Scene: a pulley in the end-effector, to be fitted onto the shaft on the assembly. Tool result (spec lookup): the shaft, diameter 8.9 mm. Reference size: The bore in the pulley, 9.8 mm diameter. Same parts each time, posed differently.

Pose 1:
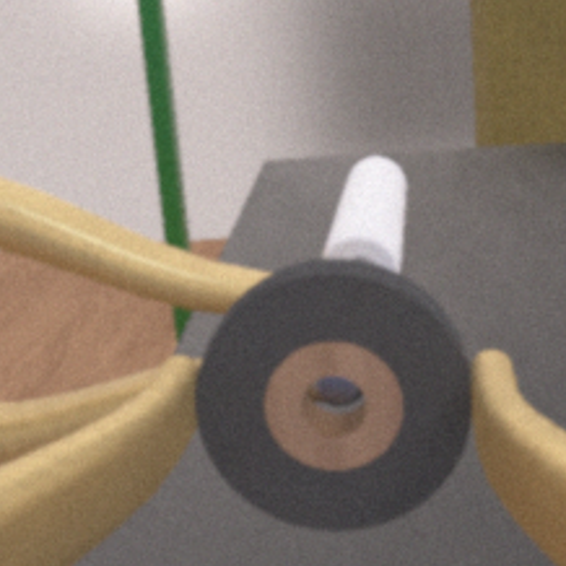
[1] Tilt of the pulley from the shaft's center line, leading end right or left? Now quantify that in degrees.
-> 0°
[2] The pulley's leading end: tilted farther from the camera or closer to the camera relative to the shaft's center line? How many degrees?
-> 0°
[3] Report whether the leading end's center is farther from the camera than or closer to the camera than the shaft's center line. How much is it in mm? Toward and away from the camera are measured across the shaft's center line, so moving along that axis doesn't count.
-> 0.0 mm
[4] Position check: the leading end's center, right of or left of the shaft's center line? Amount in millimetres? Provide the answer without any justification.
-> 0.0 mm
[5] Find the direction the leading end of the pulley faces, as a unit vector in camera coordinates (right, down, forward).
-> [-0.01, -0.30, 0.95]

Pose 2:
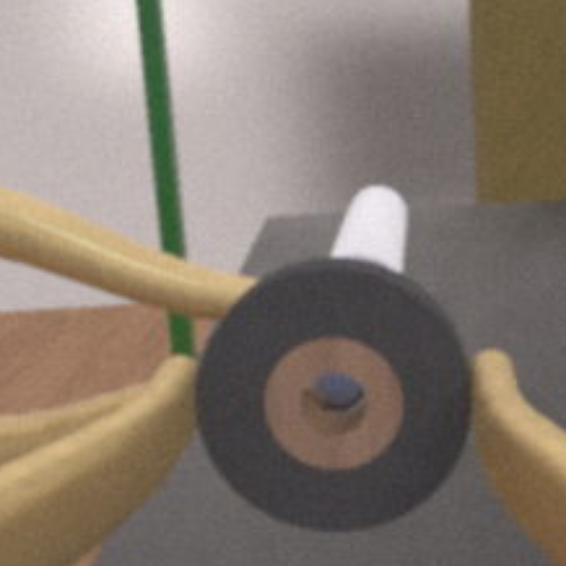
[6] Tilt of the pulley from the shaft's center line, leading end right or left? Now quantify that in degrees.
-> 0°
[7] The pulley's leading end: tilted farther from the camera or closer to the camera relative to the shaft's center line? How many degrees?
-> 0°
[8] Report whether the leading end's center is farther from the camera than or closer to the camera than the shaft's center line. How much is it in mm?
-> 0.0 mm
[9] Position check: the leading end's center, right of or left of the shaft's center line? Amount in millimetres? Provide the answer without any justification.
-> 0.0 mm
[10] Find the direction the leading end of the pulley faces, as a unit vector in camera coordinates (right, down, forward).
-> [-0.01, -0.24, 0.97]

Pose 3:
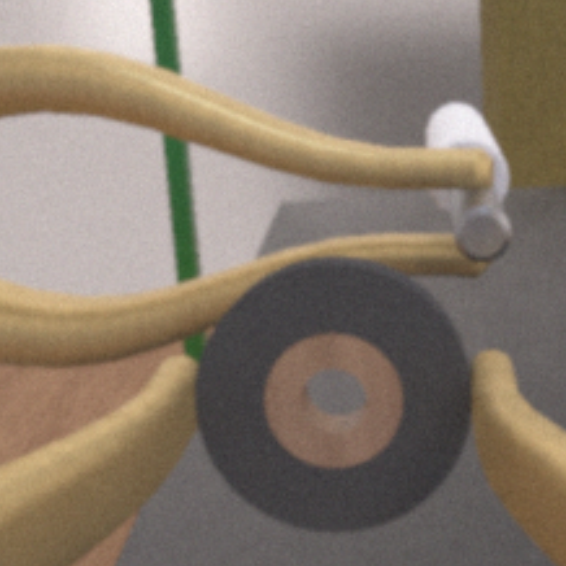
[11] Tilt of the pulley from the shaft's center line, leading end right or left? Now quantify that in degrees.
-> 0°
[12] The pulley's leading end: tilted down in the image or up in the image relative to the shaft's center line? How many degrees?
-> 4° down
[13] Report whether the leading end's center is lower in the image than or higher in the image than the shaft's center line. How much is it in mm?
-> 23.0 mm lower
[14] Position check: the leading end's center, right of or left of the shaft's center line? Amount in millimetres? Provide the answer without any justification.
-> 22.4 mm left
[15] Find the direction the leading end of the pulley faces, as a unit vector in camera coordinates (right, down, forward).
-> [-0.01, -0.18, 0.98]

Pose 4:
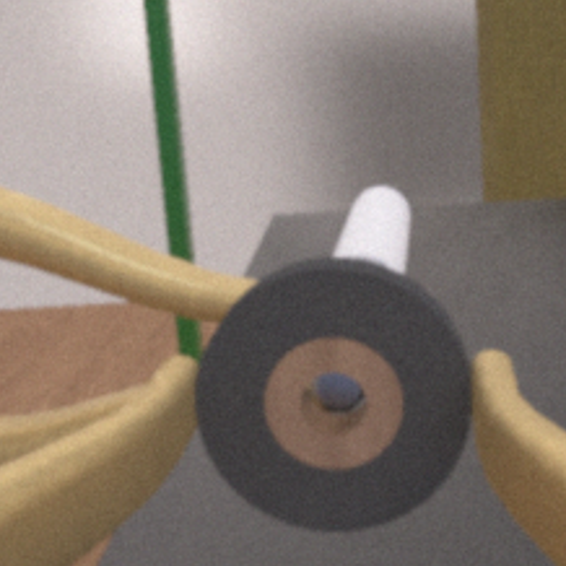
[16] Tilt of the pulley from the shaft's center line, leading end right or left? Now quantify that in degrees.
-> 0°
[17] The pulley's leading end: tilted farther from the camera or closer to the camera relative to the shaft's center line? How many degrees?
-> 0°
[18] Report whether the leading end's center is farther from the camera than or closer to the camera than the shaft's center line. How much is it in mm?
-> 0.4 mm closer
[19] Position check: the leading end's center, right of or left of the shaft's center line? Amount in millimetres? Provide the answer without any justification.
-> 0.1 mm left
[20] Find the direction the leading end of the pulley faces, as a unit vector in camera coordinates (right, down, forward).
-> [-0.01, -0.24, 0.97]

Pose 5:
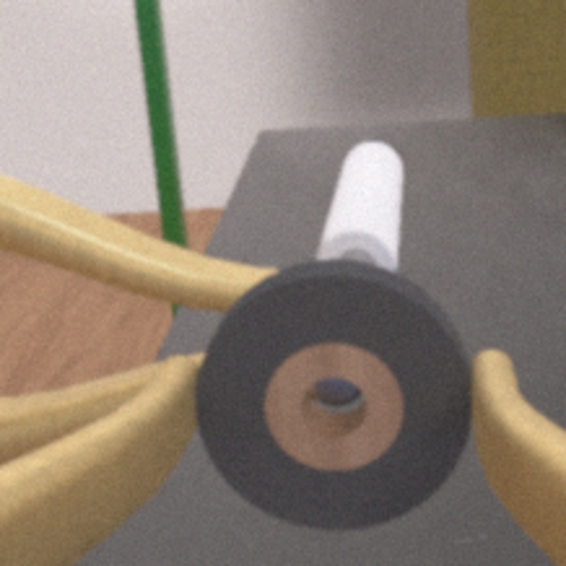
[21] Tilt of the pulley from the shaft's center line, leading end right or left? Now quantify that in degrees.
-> 0°
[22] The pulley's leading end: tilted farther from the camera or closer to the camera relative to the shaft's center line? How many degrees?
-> 0°
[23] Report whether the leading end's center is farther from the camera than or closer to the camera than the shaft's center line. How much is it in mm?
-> 0.1 mm closer
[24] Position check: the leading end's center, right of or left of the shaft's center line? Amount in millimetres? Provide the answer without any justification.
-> 0.4 mm right
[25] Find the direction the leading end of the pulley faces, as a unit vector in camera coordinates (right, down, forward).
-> [-0.01, -0.32, 0.95]

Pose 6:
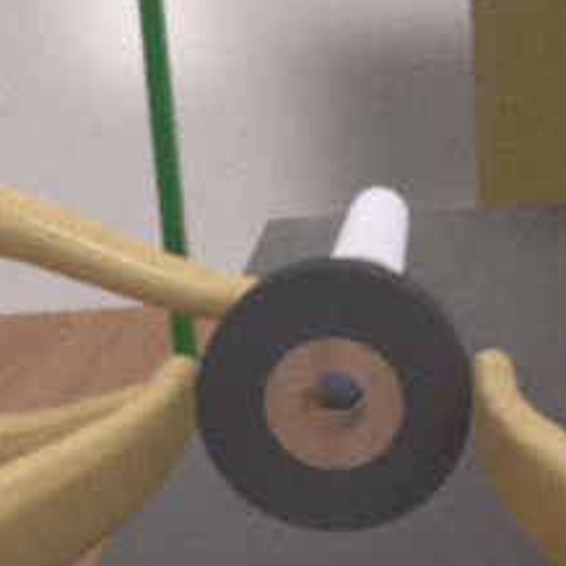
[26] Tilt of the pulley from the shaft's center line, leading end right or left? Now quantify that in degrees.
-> 0°
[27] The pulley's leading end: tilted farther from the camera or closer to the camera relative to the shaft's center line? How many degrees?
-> 0°
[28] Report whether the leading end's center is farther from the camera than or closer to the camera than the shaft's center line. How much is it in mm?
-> 0.3 mm closer
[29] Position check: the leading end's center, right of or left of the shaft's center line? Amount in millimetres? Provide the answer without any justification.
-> 0.1 mm left
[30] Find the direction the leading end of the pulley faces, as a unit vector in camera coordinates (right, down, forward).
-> [-0.01, -0.24, 0.97]
